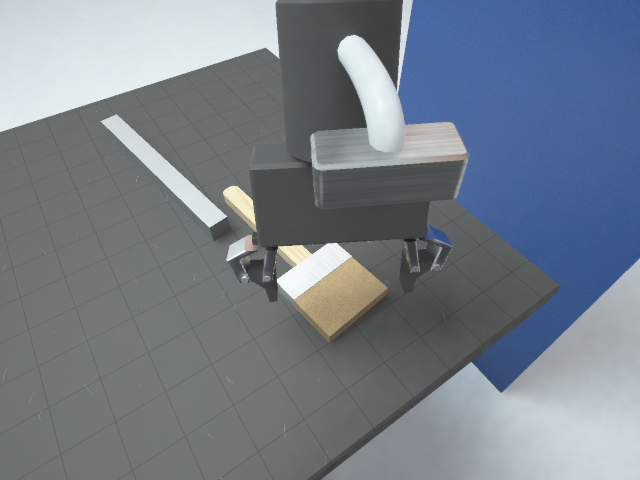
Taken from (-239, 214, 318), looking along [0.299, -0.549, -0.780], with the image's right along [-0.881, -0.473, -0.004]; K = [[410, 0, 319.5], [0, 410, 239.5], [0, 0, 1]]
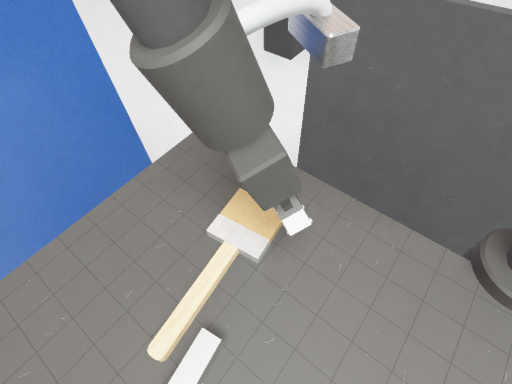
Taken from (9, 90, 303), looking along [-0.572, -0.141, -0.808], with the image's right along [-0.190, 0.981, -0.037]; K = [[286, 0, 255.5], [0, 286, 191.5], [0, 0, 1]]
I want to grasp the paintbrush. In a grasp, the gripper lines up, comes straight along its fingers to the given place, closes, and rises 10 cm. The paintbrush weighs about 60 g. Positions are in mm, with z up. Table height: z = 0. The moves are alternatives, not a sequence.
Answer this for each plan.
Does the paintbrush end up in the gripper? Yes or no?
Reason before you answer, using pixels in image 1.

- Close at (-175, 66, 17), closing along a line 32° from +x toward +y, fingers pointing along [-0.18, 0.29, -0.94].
Open fingertips: (282, 319) and (392, 312)
Their height above the table: 17 mm
Way in: clear.
Between the pads: nothing. They close 2 mm short of it.
Answer: No

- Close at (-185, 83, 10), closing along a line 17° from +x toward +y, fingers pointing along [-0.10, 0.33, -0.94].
Open fingertips: (283, 332) and (395, 353)
Their height above the table: 10 mm
Way in: clear.
The fingers overlap it by 5 mm from their tips.
They only catch its edge, so the first finger pushes it aside.
Answer: No
